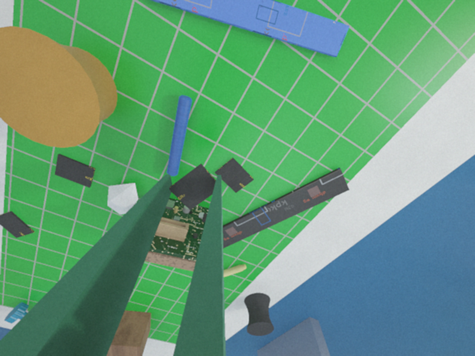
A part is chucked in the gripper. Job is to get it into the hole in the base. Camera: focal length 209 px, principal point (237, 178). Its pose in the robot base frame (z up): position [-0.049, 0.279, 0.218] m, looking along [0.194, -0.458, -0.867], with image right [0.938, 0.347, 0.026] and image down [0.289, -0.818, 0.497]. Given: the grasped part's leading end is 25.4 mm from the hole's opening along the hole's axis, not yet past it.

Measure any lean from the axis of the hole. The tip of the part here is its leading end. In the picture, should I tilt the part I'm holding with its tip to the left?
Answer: No
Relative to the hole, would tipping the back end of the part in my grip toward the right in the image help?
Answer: No
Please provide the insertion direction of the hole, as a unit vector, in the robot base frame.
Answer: [0.00, -1.00, 0.00]
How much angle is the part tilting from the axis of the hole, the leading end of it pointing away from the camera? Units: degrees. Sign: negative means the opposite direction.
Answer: -2
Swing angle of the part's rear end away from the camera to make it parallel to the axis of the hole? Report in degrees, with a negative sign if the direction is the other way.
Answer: -2
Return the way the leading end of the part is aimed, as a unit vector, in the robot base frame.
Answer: [-0.55, -0.83, 0.06]
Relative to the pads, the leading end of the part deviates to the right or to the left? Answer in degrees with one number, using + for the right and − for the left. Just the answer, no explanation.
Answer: -53
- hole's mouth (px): (170, 222)
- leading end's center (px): (179, 199)
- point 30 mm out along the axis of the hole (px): (178, 194)
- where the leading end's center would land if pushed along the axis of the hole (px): (172, 223)
